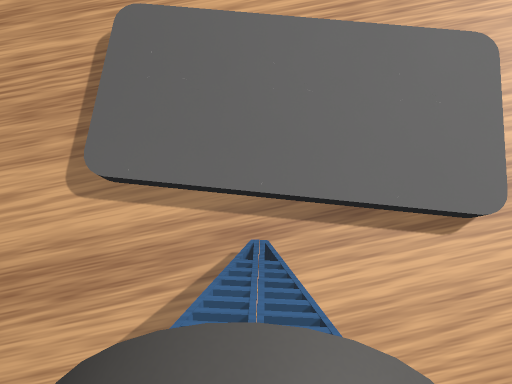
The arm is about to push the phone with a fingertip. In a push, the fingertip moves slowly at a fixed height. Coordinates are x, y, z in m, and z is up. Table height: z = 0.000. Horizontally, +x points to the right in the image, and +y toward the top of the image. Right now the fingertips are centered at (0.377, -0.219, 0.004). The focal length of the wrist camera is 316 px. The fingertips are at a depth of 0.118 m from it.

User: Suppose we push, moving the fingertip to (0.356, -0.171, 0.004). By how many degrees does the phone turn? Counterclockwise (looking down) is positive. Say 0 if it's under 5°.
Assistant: -19
